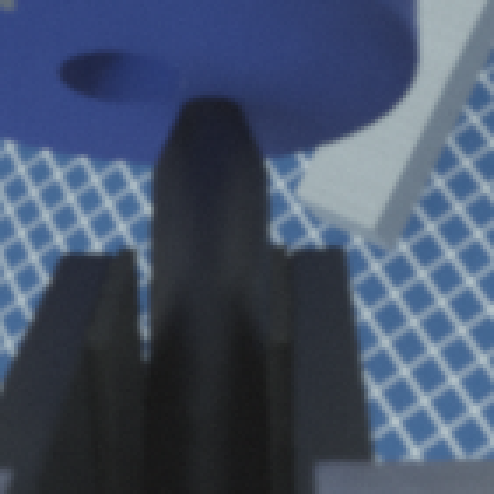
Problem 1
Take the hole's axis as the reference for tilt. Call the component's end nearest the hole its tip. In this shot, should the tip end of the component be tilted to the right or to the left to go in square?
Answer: It should be tilted to the right.
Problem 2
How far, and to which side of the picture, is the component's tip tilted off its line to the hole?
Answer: 3° to the left
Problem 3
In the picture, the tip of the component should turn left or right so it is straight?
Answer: right
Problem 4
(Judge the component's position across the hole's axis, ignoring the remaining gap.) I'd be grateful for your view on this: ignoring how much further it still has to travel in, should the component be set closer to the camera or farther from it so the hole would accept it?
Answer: closer
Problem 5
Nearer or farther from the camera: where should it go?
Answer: nearer
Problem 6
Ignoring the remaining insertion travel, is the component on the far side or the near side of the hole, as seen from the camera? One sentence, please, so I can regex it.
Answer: It is on the far side.
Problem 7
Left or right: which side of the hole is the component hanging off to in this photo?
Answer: right
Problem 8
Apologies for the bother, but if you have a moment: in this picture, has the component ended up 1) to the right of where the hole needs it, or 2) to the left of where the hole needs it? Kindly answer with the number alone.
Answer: 1
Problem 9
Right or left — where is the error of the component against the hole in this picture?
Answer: Right
